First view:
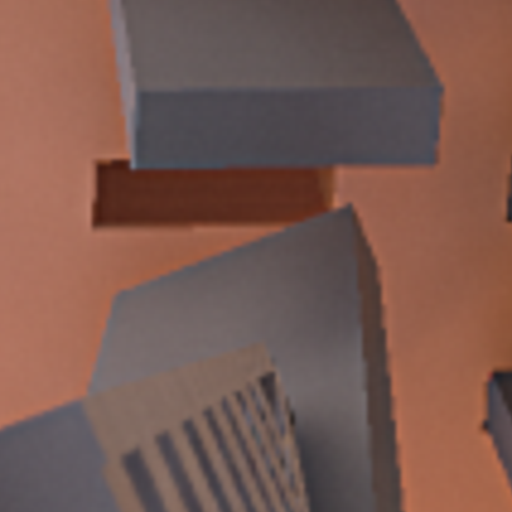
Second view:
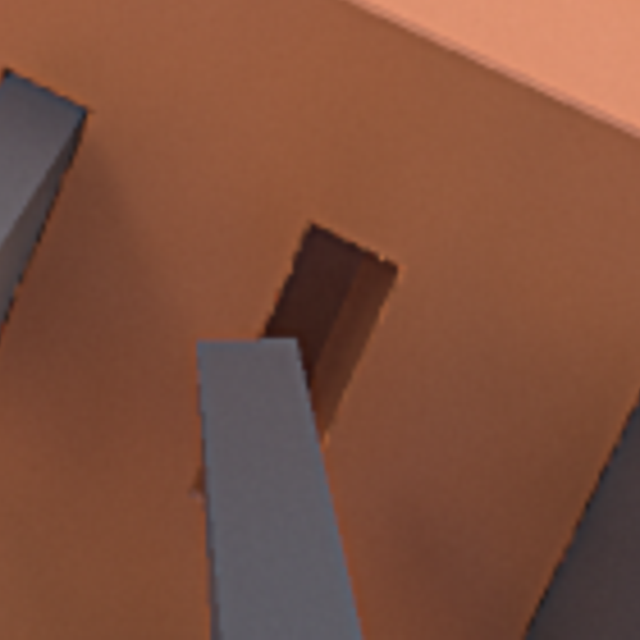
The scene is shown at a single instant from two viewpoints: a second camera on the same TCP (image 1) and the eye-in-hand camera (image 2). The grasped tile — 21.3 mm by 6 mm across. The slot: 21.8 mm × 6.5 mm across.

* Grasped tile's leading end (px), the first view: x=246, y=279
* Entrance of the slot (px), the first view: x=217, y=193
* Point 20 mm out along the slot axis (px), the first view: x=244, y=310
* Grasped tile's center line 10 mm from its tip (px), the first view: x=242, y=327
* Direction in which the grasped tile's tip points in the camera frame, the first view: [0.00, -0.18, 0.98]
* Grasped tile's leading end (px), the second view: x=254, y=517
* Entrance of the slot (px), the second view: x=294, y=383
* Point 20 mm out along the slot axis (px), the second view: x=254, y=565
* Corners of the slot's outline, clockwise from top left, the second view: x=310, y=224, x=400, y=270, x=279, y=540, x=193, y=493
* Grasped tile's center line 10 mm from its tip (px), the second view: x=267, y=612
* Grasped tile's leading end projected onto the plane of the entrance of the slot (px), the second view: x=283, y=391
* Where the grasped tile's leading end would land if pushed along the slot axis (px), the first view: x=227, y=197
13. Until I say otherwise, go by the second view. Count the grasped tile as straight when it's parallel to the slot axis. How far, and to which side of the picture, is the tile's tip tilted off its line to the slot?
10.4° to the left
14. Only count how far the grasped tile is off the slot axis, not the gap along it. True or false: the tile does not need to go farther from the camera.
True
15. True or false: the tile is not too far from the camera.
False
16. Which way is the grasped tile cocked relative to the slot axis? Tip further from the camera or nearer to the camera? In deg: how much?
Further, 7.9°
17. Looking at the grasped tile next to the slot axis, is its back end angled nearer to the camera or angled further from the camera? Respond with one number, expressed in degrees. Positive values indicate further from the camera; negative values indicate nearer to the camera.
-7.9
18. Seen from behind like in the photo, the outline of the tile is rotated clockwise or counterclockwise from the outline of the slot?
counterclockwise
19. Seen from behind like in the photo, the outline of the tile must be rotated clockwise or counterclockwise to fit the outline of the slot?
clockwise
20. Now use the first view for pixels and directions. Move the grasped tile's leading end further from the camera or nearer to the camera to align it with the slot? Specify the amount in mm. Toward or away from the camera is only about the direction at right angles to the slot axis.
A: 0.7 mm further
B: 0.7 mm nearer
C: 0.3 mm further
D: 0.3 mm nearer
B
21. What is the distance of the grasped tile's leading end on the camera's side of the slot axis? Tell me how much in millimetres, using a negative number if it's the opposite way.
-0.7
